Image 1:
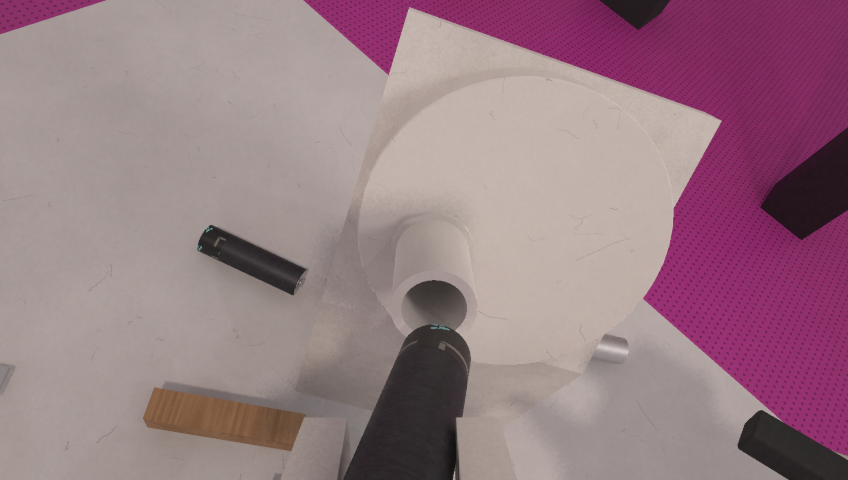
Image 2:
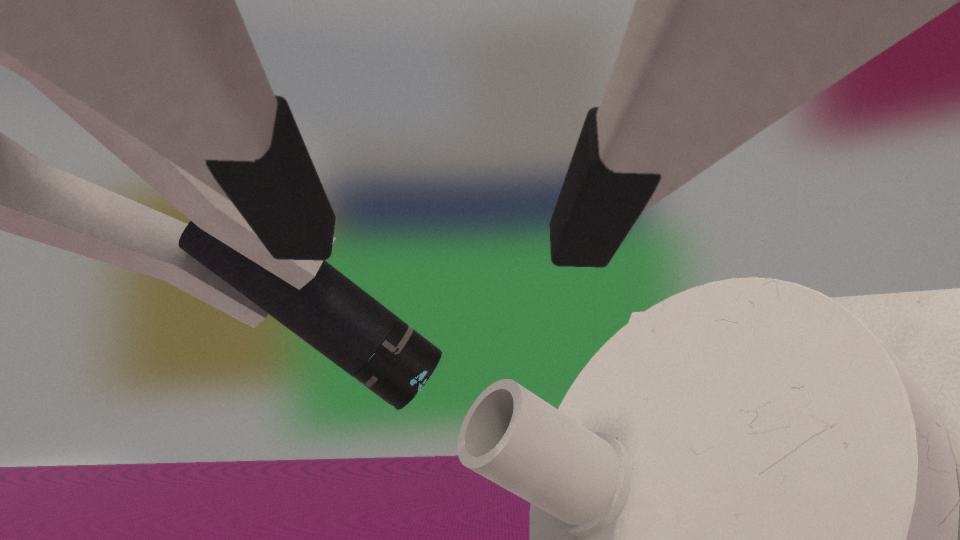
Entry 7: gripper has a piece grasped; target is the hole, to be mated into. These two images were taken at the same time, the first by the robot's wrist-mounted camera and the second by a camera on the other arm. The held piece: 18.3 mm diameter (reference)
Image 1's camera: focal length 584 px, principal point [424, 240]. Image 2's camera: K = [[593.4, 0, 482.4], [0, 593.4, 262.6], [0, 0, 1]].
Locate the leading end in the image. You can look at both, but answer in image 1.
[435, 356]
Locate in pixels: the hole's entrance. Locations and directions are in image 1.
[434, 309]
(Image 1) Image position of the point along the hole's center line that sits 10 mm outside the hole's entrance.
[434, 328]
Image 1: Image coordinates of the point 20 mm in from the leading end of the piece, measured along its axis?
[424, 394]
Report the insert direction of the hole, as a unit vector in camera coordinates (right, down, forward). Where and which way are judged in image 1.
[0.00, -0.42, 0.91]
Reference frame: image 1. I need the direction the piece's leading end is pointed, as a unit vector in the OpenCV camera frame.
[0.14, -0.23, 0.96]
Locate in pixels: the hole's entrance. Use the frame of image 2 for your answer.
[488, 421]
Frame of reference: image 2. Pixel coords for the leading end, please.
[420, 380]
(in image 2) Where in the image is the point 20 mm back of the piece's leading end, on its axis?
[357, 332]
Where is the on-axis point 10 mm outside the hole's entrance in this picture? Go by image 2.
[460, 404]
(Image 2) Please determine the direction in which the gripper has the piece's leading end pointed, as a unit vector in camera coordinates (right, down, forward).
[0.77, 0.62, 0.14]
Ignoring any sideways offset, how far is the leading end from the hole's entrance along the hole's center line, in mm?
23 mm
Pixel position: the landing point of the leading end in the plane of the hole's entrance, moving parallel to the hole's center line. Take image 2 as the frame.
[488, 422]
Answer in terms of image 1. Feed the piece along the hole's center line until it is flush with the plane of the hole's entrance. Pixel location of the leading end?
[434, 309]
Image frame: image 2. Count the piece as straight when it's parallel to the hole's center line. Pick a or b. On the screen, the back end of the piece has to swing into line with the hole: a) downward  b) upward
a
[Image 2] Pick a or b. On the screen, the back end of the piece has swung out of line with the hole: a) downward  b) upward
b
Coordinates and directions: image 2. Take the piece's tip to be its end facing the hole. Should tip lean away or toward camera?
away
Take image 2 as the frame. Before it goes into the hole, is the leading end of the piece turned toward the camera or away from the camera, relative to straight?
toward
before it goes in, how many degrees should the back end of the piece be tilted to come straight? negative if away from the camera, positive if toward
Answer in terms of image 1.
-12°
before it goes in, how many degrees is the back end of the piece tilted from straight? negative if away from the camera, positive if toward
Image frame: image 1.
+12°
